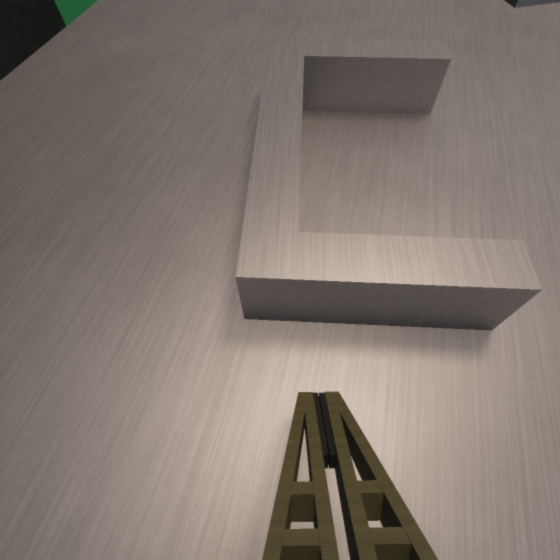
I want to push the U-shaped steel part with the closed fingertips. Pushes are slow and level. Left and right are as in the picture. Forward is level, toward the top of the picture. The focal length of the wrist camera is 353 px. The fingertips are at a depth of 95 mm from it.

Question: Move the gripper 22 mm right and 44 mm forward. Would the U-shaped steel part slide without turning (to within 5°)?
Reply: No.

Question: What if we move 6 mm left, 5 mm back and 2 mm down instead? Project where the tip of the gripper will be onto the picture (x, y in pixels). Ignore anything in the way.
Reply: (296, 418)

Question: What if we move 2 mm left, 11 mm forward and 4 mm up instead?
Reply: (308, 353)

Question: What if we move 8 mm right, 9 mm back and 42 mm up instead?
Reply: (395, 389)
